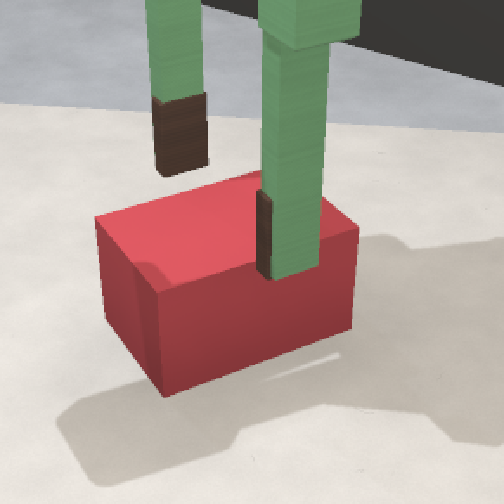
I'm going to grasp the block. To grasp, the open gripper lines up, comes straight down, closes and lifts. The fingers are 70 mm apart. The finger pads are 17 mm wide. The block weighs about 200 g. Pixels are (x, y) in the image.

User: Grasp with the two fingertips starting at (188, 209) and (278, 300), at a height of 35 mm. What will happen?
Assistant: It's held firmly, and lifts cleanly.
